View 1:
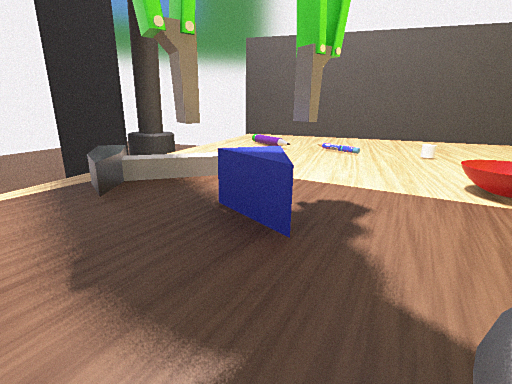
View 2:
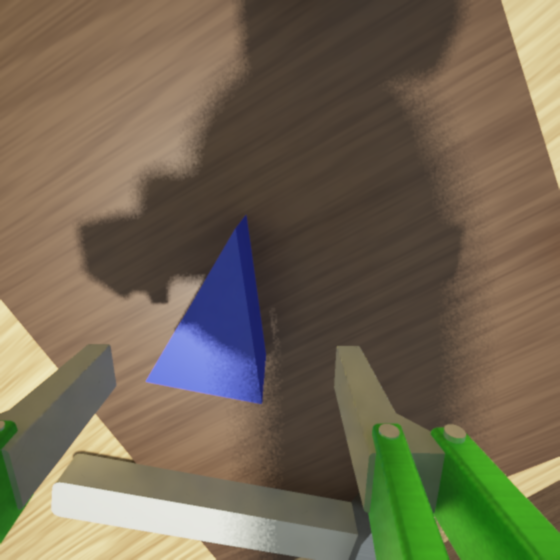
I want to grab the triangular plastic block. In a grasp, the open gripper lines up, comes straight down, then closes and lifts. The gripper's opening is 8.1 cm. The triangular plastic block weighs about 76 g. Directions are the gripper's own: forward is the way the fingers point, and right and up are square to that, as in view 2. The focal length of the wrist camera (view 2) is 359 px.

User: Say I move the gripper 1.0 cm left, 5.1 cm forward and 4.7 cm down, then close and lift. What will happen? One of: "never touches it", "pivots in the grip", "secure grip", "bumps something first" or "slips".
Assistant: never touches it

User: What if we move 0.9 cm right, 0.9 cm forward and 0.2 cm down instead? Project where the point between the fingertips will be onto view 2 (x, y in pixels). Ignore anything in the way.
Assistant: (250, 360)

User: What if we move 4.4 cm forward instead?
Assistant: (238, 318)

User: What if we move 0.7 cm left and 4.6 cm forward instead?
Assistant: (224, 316)

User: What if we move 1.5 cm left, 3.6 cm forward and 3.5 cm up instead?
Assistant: (198, 251)

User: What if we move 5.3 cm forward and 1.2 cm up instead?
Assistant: (239, 289)

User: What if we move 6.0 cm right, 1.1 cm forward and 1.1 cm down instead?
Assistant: (379, 377)
